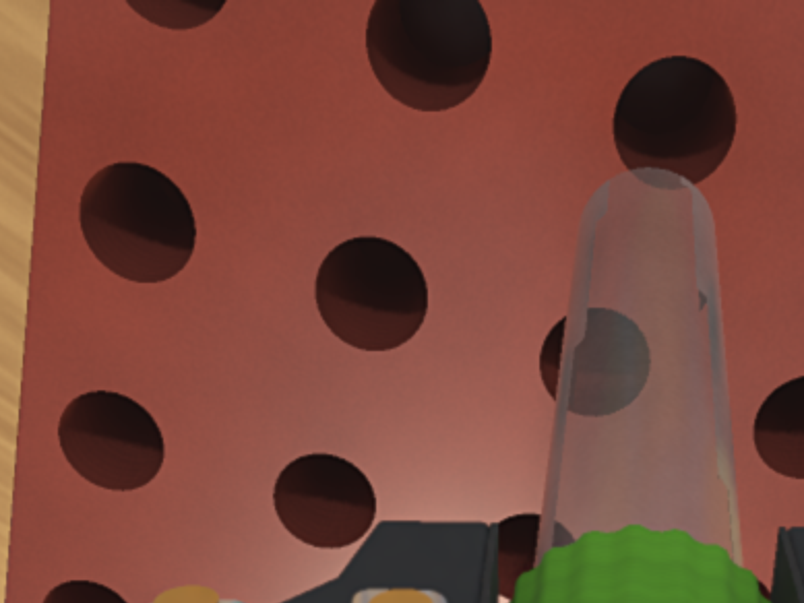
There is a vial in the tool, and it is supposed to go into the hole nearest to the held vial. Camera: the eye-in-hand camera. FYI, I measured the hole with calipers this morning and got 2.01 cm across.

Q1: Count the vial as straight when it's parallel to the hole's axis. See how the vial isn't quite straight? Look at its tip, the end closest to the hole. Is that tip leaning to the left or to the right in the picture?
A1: Right

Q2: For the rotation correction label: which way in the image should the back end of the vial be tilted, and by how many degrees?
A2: Right, 2°

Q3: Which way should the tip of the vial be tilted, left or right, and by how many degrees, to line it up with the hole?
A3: Left, 2 degrees

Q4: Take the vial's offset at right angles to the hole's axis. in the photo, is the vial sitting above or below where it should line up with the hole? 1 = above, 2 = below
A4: 2

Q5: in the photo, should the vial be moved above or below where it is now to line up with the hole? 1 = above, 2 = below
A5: 1

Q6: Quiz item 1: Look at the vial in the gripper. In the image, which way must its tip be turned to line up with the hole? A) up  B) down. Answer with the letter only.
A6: B

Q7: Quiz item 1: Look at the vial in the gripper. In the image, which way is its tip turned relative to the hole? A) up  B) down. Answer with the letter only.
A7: A

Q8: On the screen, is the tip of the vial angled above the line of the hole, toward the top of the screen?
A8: Yes

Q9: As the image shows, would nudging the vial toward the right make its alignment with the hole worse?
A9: No

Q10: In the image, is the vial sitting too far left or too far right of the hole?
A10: Left
